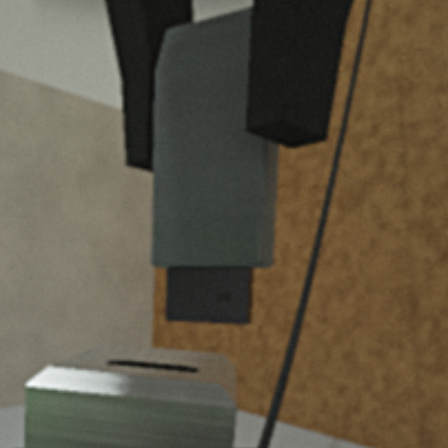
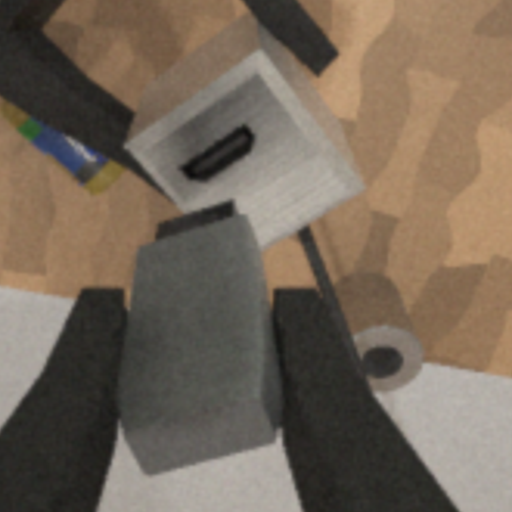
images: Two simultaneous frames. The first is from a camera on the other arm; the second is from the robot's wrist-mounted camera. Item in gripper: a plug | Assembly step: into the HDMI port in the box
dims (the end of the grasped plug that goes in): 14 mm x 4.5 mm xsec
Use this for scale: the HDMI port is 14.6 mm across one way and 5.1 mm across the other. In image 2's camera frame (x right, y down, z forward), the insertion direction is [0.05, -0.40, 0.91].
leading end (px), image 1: [209, 322]
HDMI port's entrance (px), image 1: [152, 365]
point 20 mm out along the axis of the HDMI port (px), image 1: [160, 239]
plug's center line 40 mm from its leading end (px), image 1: [218, 69]
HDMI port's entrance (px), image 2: [220, 156]
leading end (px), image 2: [199, 221]
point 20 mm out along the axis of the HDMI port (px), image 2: [218, 213]
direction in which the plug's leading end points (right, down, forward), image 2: [0.00, -0.40, 0.92]
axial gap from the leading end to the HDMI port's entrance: 7.2 mm
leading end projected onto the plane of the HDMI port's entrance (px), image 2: [201, 200]
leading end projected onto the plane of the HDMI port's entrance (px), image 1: [205, 365]

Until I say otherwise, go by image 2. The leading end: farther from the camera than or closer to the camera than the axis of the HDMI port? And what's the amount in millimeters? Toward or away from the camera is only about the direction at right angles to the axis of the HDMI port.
farther, 9.2 mm

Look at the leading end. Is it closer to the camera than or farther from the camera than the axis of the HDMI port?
farther

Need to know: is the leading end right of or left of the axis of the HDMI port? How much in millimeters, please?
left, 2.9 mm

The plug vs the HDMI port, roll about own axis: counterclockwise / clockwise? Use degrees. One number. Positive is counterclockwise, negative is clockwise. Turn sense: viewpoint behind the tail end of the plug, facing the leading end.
-17

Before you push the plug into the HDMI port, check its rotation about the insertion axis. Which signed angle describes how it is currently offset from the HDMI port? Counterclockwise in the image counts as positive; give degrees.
-17°

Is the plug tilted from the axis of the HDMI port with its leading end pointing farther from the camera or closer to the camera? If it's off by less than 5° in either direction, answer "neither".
neither

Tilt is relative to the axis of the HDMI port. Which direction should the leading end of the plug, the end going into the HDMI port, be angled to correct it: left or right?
right

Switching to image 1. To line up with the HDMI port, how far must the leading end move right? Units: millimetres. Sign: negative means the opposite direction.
-8.6

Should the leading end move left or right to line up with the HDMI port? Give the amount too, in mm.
left, 8.6 mm
